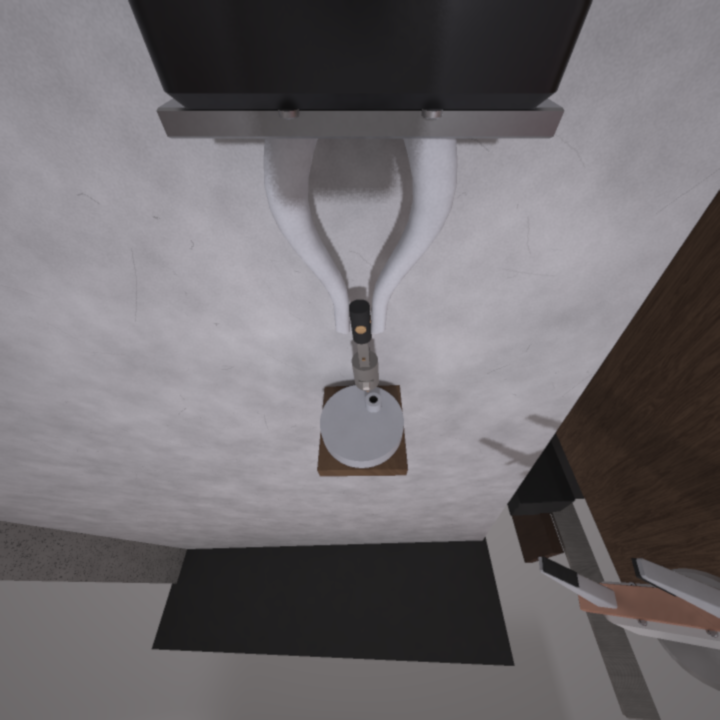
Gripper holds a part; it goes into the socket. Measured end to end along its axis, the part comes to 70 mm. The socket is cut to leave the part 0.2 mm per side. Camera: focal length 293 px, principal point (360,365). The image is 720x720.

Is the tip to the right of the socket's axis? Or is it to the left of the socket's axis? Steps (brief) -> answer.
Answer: Tip at (367,388), socket at (373,399)
Gap along the axis ≈ 10.8 mm
Pushed straight in, it lands at (368,397)
Its miss has a component of 5.4 px to the left
Scale that way ≈ 1.48 px/mm
Offset = 5.4 / 1.48 = 3.6 mm
Answer: left

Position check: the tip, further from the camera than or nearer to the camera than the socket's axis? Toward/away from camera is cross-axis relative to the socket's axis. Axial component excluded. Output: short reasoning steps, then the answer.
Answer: Tip at (367,388), socket at (373,399)
Gap along the axis ≈ 10.8 mm
Pushed straight in, it lands at (368,397)
Its miss has a component of 2.0 px further from the camera
Scale that way ≈ 1.28 px/mm
Offset = 2.0 / 1.28 = 1.6 mm
Answer: further

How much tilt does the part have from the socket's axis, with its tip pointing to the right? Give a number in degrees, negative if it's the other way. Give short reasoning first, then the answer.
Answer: Tip at (367,388)
50 mm back along its center line: (362,335)
If it were straight, that would be at (366,335)
The difference has a component of 4.2 px to the left
At about 1.96 px/mm, that's 4.2 / 1.96 = 2.1 mm
Its back end leans asin(2.1 / 50) = 2° that way, so its tip points to the right
Answer: 2

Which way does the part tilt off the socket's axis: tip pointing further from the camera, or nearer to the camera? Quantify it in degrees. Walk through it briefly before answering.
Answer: If it were straight, the part would be seen about 33° from end-on
It's seen about 33° from end-on
Its back end leans 33 - 33 = 0°
Answer: 0°
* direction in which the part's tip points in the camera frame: [0.08, 0.60, 0.79]
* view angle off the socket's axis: 31°
